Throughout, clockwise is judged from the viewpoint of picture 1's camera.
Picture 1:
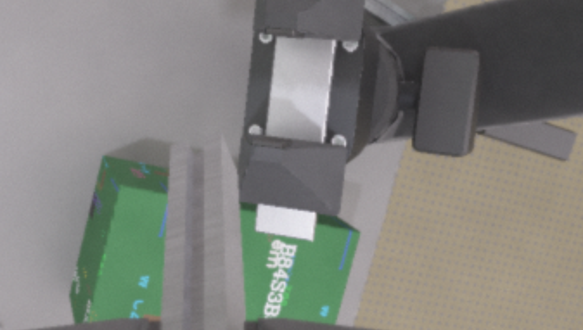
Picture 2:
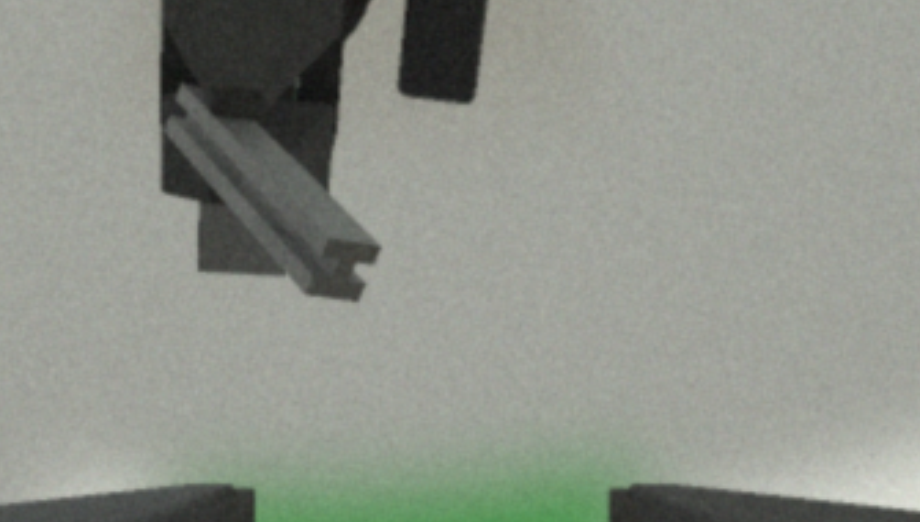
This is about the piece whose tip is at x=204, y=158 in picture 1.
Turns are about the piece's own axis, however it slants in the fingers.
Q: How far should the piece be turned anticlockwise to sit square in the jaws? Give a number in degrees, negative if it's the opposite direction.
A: -19
